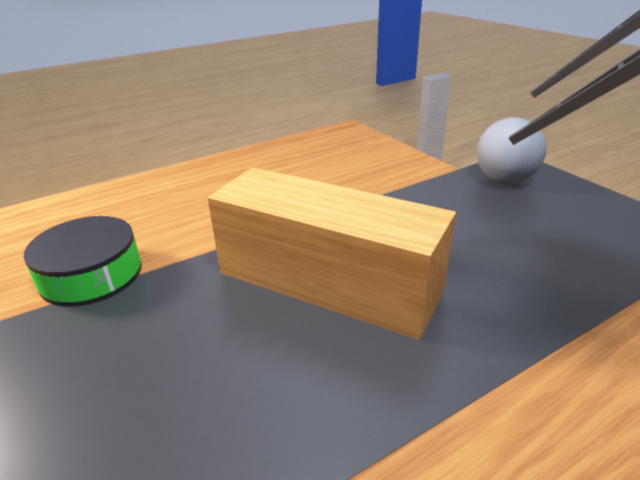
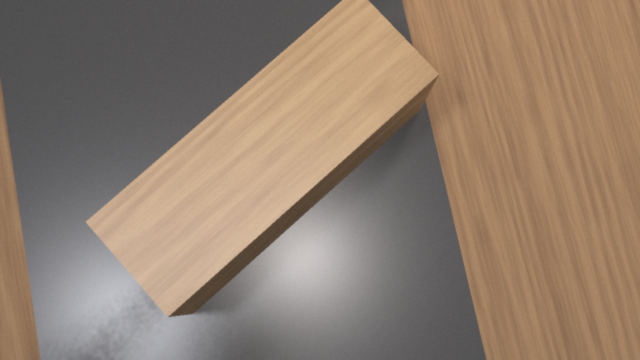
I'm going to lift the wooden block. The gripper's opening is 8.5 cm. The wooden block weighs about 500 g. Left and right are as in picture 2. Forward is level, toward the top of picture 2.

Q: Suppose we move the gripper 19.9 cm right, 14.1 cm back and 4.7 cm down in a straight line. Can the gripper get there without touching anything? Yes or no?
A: Yes
